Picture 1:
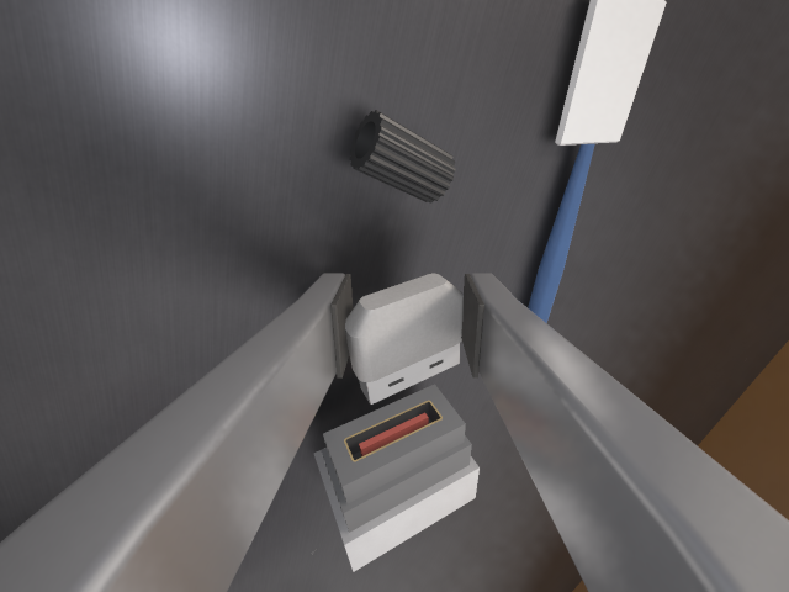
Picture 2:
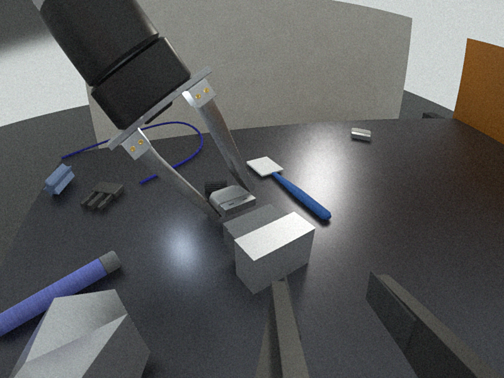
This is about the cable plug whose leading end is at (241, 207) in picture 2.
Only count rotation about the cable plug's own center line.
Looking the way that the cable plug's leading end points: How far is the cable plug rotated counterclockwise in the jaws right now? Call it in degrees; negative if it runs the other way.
+29
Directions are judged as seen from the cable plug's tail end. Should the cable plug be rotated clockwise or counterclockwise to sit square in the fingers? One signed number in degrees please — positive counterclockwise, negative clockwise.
-29
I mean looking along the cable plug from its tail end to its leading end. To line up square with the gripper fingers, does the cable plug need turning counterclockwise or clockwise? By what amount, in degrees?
29° clockwise
